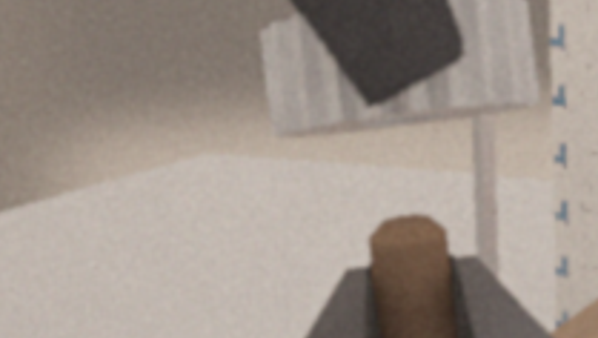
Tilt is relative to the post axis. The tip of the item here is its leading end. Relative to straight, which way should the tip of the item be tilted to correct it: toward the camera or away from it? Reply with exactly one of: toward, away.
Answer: away

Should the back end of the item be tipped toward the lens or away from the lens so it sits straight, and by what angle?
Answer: Toward the lens, 12°

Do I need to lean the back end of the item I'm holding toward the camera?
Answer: Yes.

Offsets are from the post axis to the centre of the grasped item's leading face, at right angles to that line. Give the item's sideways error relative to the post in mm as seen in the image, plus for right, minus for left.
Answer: +1 mm
